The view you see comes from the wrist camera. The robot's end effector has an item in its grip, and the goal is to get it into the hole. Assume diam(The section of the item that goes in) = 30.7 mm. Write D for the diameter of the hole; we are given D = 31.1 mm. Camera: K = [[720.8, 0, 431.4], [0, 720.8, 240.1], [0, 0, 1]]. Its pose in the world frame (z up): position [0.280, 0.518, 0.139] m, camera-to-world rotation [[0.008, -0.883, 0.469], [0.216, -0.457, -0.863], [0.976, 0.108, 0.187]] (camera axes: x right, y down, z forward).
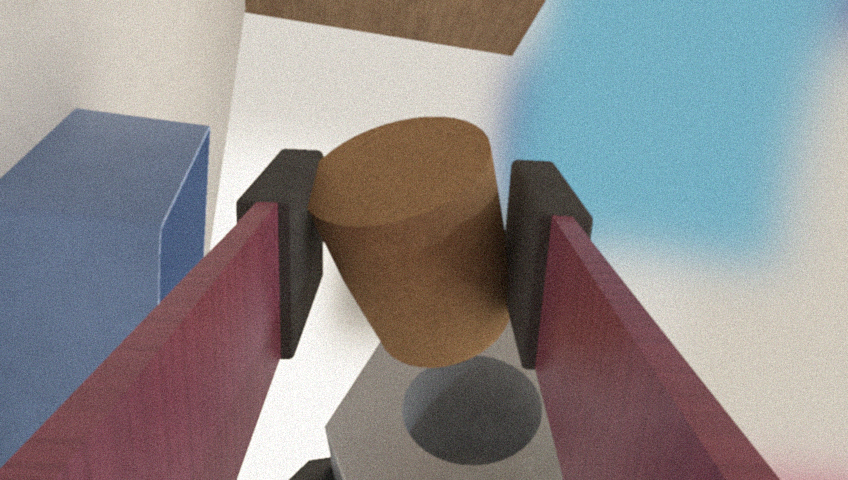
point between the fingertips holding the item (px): [415, 220]

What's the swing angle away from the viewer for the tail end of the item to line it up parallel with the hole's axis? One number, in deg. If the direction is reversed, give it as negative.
0.4

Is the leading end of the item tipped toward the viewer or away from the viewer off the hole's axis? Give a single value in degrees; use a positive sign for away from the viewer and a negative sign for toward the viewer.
0.4

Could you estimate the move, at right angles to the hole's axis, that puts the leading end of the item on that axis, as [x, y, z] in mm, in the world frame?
[2.3, 0.4, 5.3]

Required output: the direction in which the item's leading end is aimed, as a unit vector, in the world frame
[-0.41, -0.81, 0.43]
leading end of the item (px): [444, 316]

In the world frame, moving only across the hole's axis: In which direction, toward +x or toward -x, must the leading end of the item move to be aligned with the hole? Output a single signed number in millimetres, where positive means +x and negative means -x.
2.3

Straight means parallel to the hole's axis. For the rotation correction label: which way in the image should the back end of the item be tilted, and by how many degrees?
Right, 11.6°

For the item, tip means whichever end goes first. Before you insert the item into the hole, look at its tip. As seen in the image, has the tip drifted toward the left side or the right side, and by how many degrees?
The right side, 11.6 degrees
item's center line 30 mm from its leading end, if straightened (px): [438, 186]
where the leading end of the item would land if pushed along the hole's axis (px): [448, 415]
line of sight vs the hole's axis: 40.1°

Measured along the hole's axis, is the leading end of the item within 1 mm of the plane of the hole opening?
no

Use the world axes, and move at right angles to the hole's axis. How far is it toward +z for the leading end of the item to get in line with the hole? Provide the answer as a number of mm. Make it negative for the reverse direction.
5.3

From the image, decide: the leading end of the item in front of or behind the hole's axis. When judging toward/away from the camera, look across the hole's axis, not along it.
in front

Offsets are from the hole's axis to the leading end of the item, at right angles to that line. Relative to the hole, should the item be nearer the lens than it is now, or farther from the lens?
Farther
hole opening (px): [471, 406]
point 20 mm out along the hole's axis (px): [470, 341]
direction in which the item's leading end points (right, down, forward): [0.24, 0.77, 0.59]
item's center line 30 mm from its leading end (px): [403, 191]
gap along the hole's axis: 29.6 mm
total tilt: 11.6°
